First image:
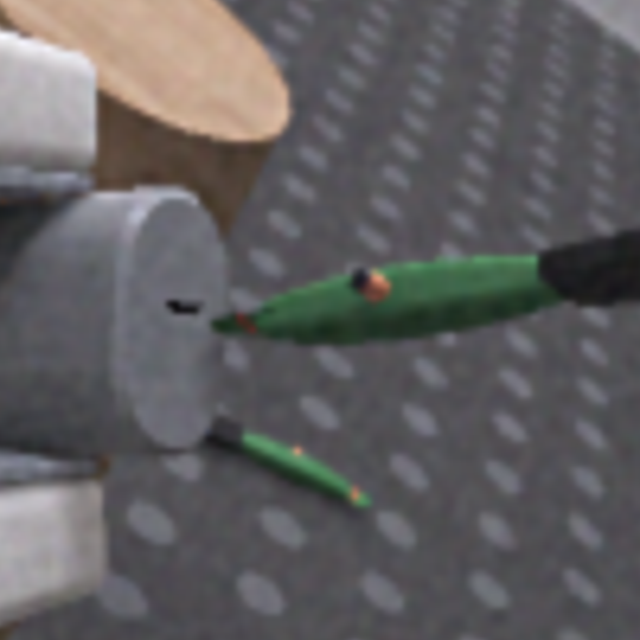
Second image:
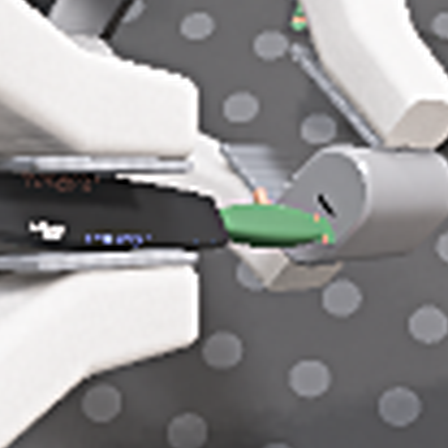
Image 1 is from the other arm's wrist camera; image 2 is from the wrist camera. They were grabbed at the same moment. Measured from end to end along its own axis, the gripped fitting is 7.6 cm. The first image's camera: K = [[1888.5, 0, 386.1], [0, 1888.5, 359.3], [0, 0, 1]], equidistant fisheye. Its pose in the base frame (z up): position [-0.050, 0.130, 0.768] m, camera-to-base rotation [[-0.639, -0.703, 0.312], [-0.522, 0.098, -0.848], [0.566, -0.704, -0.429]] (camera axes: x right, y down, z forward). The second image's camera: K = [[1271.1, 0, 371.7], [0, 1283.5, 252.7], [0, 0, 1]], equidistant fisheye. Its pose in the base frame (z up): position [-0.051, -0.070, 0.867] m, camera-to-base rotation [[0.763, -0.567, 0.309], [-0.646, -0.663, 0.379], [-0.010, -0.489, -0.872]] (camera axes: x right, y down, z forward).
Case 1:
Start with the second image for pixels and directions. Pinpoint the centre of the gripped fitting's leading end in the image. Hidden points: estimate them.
(331, 230)

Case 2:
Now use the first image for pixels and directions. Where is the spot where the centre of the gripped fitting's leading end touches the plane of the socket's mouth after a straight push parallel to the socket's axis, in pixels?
(213, 331)

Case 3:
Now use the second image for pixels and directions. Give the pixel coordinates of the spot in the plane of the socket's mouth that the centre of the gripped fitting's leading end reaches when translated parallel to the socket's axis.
(332, 230)

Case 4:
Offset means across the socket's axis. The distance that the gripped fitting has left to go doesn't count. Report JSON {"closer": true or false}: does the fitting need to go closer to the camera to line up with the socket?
{"closer": false}

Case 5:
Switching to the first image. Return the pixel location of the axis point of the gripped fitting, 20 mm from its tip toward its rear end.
(433, 298)

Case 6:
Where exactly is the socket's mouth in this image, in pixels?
(184, 308)

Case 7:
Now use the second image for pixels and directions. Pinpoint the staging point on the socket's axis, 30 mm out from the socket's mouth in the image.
(198, 211)

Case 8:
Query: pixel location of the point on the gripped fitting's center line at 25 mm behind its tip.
(239, 224)

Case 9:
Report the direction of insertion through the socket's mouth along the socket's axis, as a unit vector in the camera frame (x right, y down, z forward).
[0.55, -0.05, 0.84]

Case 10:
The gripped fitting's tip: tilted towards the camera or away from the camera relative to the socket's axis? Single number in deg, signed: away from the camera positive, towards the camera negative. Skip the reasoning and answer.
5

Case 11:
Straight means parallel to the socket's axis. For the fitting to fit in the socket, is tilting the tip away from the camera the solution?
No

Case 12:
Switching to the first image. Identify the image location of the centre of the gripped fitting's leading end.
(216, 331)

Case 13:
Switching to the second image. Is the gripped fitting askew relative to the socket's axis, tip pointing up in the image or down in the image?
down

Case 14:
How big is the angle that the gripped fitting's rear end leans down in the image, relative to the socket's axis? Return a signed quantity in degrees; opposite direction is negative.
-4

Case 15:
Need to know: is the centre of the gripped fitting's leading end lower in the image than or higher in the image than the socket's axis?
lower

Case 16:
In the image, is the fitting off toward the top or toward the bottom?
Bottom

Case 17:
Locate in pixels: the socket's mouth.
(325, 205)

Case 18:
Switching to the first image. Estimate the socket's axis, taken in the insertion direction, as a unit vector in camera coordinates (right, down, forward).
[-0.85, 0.00, 0.52]

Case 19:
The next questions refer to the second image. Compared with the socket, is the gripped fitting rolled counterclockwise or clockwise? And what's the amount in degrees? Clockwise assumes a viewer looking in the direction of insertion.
Can't tell exactly from this view: somewhere between 26° clockwise and 7° counterclockwise. I'd look again from closer, or from another side.

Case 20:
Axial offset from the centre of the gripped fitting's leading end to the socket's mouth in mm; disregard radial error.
0 mm
